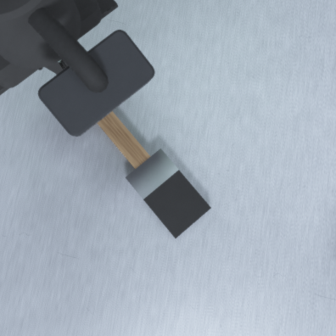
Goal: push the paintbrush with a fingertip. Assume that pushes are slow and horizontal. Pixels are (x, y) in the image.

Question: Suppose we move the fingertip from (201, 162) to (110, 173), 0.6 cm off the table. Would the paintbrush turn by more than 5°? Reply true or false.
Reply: true
